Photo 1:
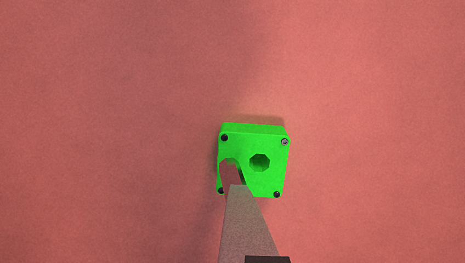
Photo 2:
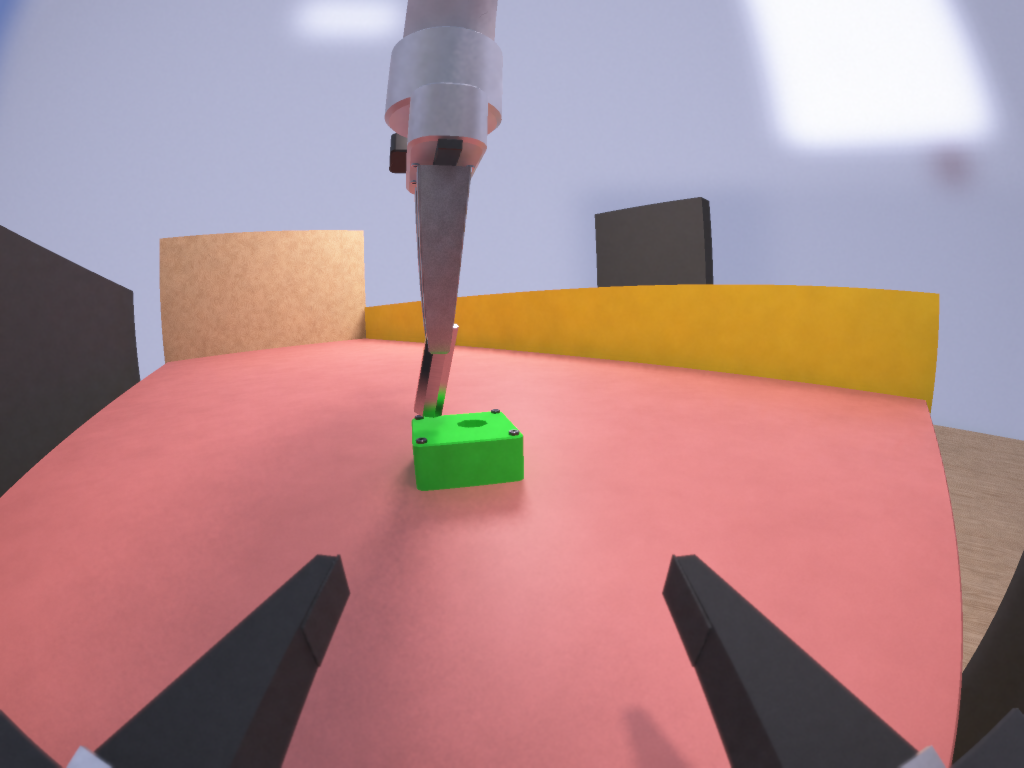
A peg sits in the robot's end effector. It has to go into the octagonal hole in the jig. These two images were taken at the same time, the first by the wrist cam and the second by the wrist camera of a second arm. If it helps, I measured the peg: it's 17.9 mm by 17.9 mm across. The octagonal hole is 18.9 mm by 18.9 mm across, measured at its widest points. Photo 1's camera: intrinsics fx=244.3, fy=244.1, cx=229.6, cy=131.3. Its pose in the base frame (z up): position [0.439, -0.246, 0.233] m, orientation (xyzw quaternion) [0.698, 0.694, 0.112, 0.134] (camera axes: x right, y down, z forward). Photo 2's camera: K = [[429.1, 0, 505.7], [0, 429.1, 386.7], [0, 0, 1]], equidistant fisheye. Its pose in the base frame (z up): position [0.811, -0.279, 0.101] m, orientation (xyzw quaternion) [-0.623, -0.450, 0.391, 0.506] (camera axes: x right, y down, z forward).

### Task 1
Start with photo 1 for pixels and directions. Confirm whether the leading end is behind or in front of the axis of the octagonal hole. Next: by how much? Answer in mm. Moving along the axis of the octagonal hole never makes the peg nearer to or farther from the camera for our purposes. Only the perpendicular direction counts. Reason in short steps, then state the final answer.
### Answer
Photo 1: leading end at (228, 165), octagonal hole at (259, 163)
Photo 2: leading end at (427, 411), octagonal hole at (472, 423)
Let g be the gap along the axis, d the offset away from photo 1's camera, and s the offset to the right in photo 1
s ≈ -28.1 mm
In photo 1 it looks -2.1 mm out along the axis: 0.47 g + 0.88 d + 0.11 s = -2.1
In photo 2 it looks 8.8 mm out along the axis: 0.97 g - 0.25 d + 0.07 s = 8.8
Solving: g = 10.0 mm, d = -4.2 mm
Final answer: in front, 4.2 mm
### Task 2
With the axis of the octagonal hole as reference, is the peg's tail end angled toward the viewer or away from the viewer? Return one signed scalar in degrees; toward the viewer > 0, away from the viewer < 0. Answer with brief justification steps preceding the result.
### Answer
Leading end at (228, 165)
20 mm back along its center line: (232, 180)
If it were straight, that would be at (227, 177)
The difference has a component of 4.0 px away from the viewer
At about 1.06 px/mm, that's 4.0 / 1.06 = 3.8 mm
Its tail end leans asin(3.8 / 20) = 11° that way, so its leading end points toward the viewer
Final answer: -11
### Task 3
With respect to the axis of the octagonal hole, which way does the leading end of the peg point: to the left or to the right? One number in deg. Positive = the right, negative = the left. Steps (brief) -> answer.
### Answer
Leading end at (228, 165)
20 mm back along its center line: (232, 180)
If it were straight, that would be at (227, 177)
The difference has a component of 4.7 px to the right
At about 1.21 px/mm, that's 4.7 / 1.21 = 3.9 mm
Its tail end leans asin(3.9 / 20) = 11° that way, so its leading end points to the left
Final answer: -11
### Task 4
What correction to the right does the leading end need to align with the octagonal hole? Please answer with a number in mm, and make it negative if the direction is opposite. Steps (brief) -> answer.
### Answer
Leading end at (228, 165), octagonal hole at (259, 163)
Gap along the axis ≈ 10.0 mm
Pushed straight in, it lands at (229, 160)
Its miss has a component of 30.1 px to the left
Scale that way ≈ 1.07 px/mm
Offset = 30.1 / 1.07 = 28.1 mm
Final answer: 28.1
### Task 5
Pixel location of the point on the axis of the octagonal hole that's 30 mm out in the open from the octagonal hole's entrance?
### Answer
(262, 180)
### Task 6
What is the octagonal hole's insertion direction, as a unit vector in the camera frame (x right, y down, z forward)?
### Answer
[0.03, -0.34, 0.94]
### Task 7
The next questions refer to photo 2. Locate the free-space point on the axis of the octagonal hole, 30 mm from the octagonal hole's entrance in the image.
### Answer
(469, 377)
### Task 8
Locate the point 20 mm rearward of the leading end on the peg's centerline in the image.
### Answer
(432, 382)
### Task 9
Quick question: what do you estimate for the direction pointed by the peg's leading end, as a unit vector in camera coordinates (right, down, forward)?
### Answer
[-0.22, 0.93, 0.28]
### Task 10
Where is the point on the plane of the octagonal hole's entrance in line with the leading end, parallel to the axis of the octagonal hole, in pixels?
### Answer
(428, 426)
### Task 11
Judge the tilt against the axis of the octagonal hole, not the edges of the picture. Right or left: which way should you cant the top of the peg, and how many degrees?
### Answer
Left, 13 degrees
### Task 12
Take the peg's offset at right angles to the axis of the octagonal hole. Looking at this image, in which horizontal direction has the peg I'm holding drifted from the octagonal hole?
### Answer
To the left.
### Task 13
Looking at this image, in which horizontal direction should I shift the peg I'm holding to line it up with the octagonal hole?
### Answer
To the right.
